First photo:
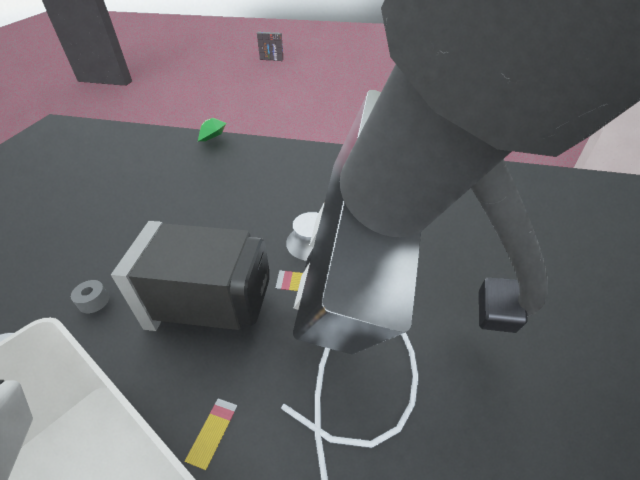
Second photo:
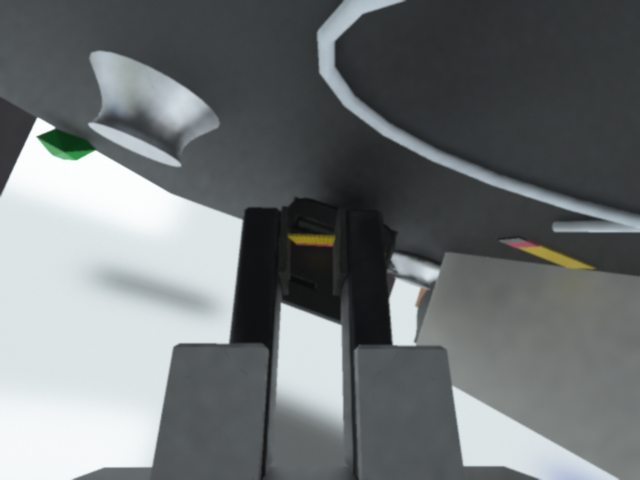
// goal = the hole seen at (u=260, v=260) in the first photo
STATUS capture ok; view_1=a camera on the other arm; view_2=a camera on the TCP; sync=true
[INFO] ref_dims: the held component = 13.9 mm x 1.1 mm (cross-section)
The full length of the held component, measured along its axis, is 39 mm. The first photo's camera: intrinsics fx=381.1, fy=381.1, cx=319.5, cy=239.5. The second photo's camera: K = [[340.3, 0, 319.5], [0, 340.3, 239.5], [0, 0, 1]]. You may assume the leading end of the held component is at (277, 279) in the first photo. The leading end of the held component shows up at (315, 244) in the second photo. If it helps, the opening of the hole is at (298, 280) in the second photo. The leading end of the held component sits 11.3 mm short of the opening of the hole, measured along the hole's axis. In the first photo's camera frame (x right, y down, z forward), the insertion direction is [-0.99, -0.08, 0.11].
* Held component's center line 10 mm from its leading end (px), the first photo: (291, 280)
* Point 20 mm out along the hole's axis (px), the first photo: (288, 262)
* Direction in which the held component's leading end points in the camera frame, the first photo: [-0.98, -0.09, 0.16]
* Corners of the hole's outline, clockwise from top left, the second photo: (282, 271), (316, 284), (314, 289), (280, 277)
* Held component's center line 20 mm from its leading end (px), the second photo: (313, 240)
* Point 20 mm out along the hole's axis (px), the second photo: (292, 280)
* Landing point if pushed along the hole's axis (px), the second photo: (316, 247)
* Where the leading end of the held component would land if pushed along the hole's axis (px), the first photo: (262, 278)

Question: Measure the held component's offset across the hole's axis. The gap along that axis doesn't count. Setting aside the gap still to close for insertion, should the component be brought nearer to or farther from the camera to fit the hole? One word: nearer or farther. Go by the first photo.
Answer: nearer

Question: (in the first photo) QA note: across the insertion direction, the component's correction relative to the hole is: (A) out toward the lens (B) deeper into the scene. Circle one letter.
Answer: A

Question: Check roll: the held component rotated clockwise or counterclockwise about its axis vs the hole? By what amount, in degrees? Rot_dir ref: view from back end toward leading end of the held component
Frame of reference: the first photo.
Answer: 17.1° counterclockwise

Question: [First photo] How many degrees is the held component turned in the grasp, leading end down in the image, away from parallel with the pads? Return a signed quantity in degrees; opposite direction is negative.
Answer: +3.3

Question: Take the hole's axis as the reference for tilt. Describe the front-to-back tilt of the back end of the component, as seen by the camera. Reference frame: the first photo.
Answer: Leaning toward the camera

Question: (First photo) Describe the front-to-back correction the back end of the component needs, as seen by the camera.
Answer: Leaning away from the camera

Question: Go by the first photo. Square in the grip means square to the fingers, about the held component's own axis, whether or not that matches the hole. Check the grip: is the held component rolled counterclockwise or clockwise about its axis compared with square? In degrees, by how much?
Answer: 1.5° clockwise
